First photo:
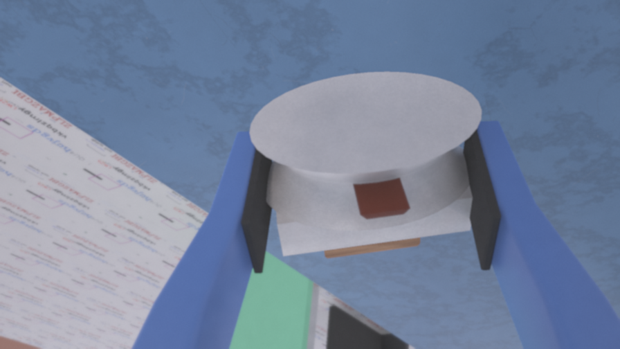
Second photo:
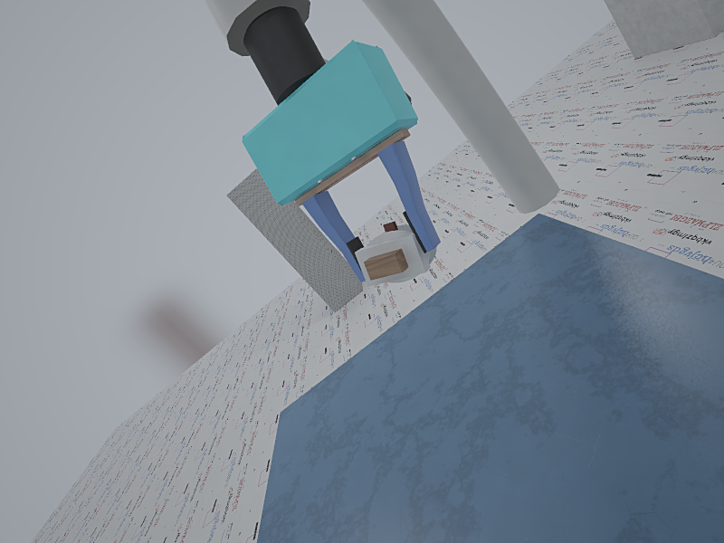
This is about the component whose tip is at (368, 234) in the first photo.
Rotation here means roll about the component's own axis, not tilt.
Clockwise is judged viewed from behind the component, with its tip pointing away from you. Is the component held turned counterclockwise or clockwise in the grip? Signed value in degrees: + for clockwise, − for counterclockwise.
-8.9
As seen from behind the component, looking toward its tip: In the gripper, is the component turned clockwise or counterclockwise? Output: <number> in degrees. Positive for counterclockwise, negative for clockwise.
8.9
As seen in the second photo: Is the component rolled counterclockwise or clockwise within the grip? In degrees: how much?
8.9° clockwise
